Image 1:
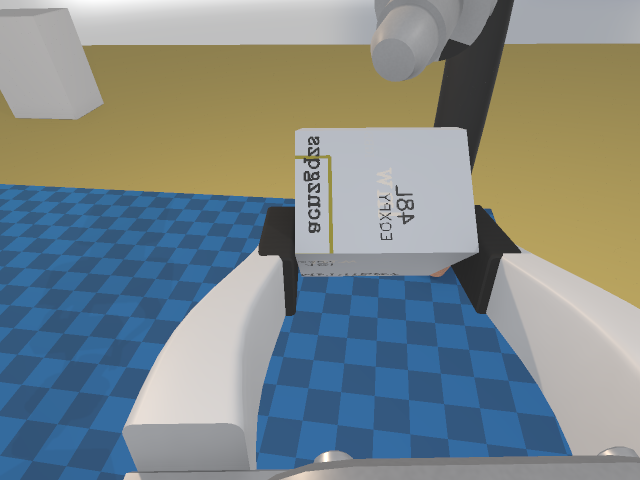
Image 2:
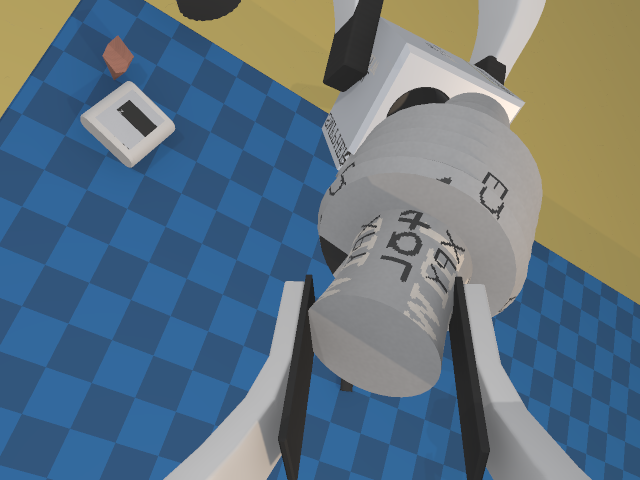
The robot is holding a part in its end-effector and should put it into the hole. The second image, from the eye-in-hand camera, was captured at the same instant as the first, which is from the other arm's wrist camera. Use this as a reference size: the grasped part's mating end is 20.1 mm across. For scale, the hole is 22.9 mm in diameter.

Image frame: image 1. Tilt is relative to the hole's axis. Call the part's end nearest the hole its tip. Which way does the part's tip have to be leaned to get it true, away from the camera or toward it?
Away
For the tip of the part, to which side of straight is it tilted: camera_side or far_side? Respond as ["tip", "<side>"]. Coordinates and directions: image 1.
["tip", "camera_side"]
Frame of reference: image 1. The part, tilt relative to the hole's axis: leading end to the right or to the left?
left
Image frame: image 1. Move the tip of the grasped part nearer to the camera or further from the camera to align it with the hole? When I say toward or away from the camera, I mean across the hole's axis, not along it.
further
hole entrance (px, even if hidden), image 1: [392, 154]
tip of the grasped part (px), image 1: [393, 60]
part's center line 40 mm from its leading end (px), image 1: [429, 4]
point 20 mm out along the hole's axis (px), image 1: [389, 101]
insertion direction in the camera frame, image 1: [0.01, 0.98, -0.22]
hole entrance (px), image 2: [419, 122]
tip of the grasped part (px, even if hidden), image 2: [475, 118]
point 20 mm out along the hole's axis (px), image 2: [439, 148]
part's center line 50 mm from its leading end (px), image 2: [429, 217]
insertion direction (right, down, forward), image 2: [-0.15, -0.58, 0.80]
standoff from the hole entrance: 26.0 mm
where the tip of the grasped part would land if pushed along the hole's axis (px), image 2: [444, 87]
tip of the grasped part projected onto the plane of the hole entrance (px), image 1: [397, 135]
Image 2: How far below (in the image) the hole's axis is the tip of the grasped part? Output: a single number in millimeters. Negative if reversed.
-11.6
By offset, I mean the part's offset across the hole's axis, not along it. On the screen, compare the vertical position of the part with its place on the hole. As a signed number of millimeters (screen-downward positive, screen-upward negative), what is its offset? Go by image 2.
-11.6 mm
